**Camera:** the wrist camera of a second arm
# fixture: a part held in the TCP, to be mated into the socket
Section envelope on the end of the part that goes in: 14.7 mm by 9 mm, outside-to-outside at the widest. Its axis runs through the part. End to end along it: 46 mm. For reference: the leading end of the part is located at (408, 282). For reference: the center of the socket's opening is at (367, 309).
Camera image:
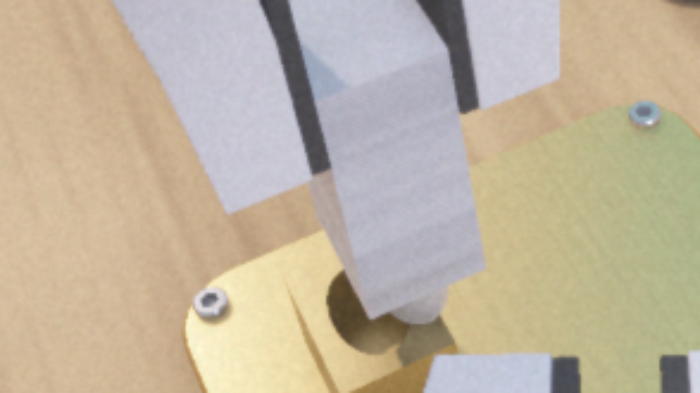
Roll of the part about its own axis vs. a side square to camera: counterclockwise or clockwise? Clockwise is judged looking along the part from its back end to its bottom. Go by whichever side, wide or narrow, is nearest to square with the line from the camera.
Counterclockwise
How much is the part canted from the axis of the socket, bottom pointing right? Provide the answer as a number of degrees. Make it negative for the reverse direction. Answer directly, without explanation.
-1
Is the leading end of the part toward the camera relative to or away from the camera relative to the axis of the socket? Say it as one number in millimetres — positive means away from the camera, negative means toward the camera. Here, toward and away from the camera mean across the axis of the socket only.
+1.6
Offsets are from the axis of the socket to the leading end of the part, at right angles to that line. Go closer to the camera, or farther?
Closer.
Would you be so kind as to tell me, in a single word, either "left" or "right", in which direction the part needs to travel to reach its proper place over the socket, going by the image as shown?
left
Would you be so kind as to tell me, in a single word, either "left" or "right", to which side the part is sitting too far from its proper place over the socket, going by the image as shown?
right
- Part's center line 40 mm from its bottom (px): (358, 60)
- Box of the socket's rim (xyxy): [326, 265, 409, 355]
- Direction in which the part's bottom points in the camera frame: [0.07, 0.72, 0.69]
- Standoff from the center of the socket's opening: 0.8 mm
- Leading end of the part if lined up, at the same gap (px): (366, 305)
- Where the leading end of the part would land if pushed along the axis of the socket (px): (409, 286)
